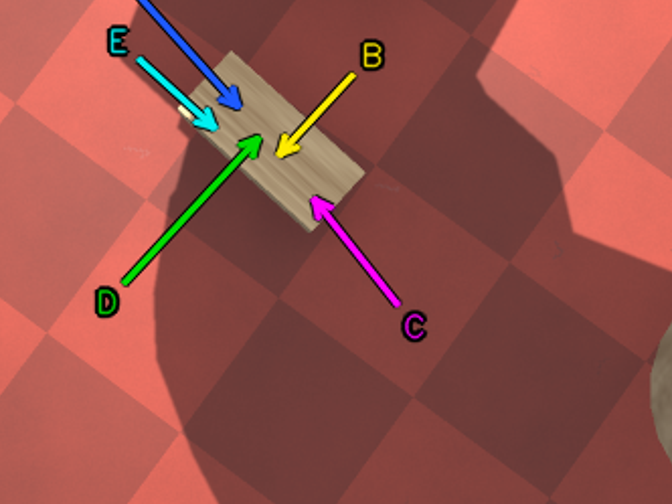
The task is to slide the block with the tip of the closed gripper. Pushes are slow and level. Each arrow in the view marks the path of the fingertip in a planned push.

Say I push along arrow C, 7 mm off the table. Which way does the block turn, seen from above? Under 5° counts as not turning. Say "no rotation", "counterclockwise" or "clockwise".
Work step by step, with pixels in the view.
The push goes from [397, 304] to [314, 199].
In the view, it goes mostly up.
The center of mass is at [270, 143].
The push's line passes through the center of mass.
Pushing up, through the center of mass, slides it with almost no turn.
Answer: no rotation
